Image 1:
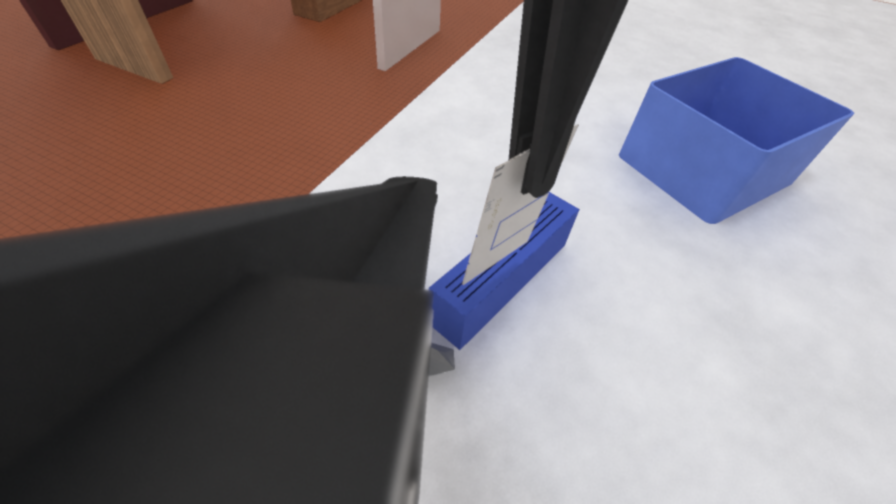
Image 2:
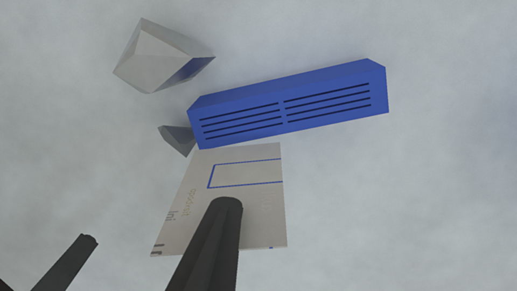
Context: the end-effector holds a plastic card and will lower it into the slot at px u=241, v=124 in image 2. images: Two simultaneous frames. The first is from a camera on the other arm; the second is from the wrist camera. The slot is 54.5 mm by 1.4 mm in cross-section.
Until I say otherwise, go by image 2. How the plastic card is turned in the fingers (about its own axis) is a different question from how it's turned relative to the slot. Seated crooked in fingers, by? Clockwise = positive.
-11°
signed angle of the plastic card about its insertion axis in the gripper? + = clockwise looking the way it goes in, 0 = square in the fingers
-11°
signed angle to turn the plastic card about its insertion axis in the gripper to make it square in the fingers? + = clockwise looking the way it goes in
+11°
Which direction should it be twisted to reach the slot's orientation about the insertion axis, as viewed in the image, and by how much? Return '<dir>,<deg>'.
counterclockwise,6
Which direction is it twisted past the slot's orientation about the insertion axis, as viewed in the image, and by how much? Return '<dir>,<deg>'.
clockwise,6
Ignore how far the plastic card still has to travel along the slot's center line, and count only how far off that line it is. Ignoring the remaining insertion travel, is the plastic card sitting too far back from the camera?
Yes.
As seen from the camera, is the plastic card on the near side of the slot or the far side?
far
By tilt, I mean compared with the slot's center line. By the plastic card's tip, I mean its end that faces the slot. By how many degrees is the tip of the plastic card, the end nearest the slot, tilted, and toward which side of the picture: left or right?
3° to the left
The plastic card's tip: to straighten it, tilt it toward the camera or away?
Away, by 4°.
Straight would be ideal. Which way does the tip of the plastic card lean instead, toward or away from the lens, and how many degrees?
Toward the lens, 4°
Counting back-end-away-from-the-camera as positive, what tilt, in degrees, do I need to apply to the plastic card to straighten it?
-4 degrees
